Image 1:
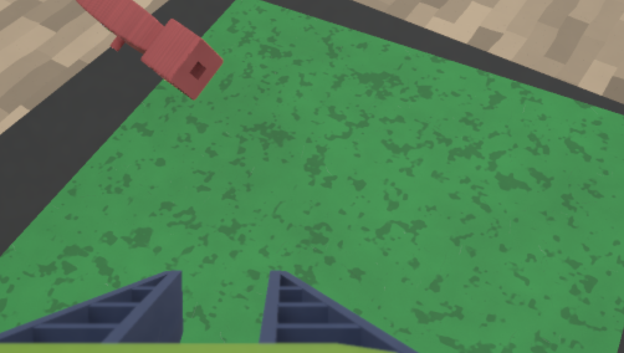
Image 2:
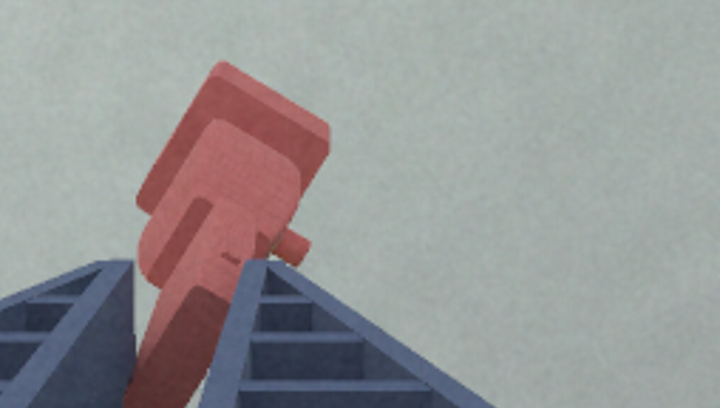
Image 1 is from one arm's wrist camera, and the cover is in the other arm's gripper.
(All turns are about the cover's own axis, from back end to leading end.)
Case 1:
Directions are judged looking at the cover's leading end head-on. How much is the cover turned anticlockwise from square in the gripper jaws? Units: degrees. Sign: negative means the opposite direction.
32
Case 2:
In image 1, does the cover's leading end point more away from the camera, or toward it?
Toward
